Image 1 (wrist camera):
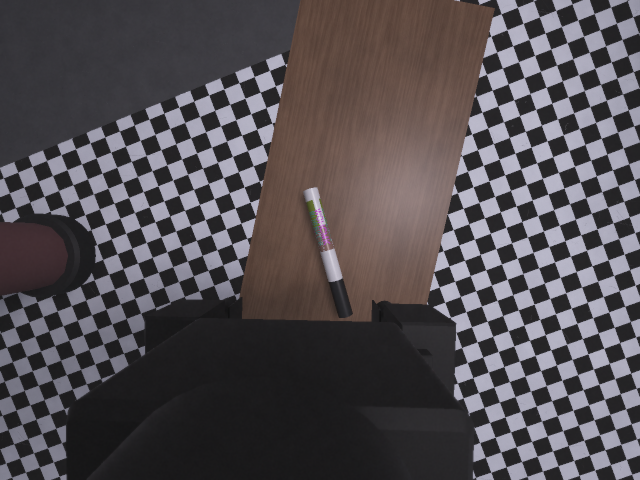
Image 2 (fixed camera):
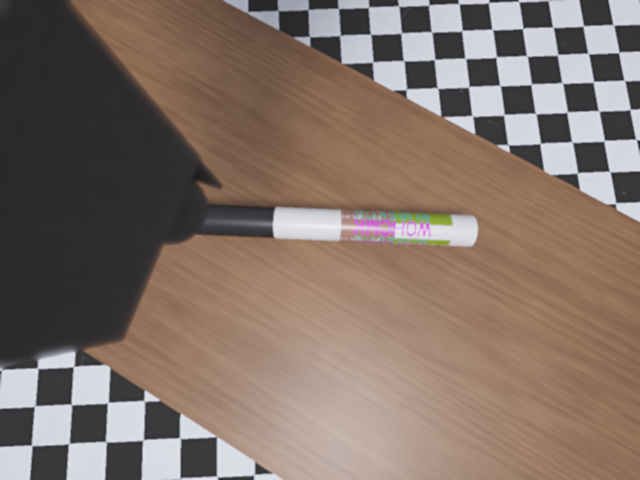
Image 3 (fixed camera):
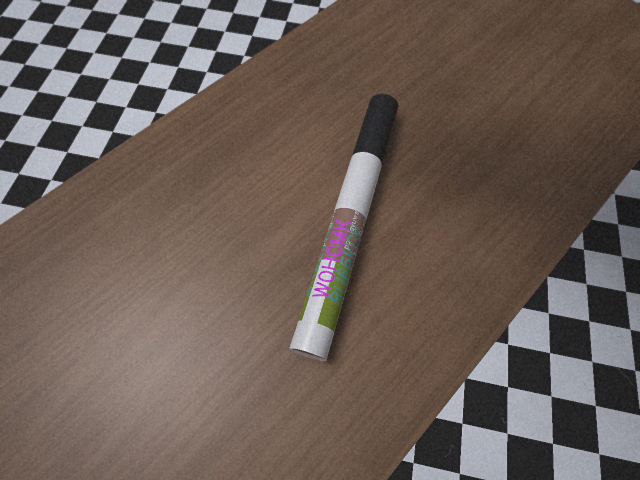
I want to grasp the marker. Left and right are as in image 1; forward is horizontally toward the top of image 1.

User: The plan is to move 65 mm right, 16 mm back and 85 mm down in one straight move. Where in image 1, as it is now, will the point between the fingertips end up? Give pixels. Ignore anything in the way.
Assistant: (383, 304)

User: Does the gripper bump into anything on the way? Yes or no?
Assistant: No

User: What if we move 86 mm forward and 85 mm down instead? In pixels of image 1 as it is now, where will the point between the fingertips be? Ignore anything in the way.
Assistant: (313, 194)

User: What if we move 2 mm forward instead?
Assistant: (306, 314)

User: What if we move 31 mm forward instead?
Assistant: (306, 266)

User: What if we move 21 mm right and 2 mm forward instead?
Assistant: (343, 314)

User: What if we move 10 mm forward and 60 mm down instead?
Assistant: (311, 281)

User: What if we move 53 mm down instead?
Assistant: (311, 295)

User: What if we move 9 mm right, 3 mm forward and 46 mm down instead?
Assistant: (323, 293)

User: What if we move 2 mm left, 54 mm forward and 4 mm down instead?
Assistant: (303, 227)
